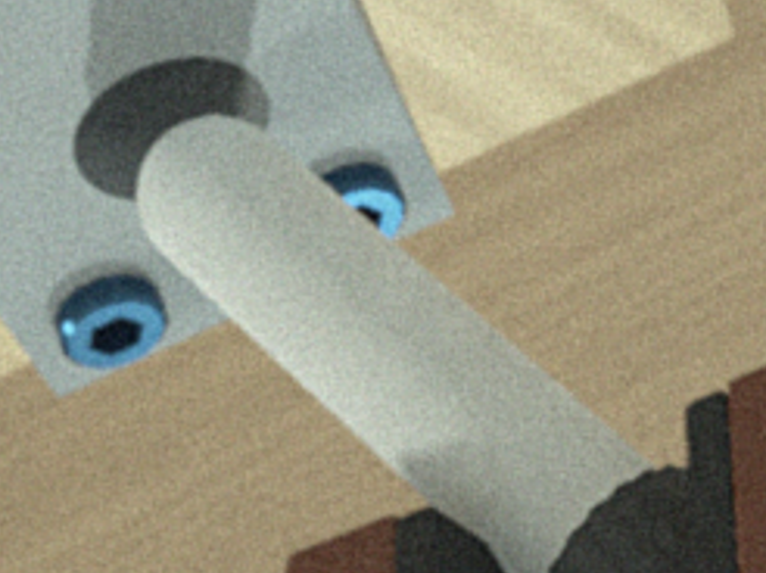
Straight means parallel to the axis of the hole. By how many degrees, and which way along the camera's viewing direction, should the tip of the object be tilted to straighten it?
2° toward the camera
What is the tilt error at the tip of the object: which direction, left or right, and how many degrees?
Left, 21°
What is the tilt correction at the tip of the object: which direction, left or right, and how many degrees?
Right, 21°
